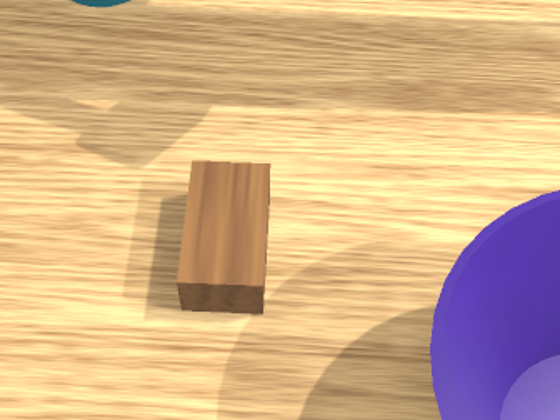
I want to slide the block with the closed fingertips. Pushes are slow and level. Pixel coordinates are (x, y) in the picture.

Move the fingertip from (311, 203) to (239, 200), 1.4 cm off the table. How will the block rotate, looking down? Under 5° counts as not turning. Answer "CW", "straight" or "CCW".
CCW
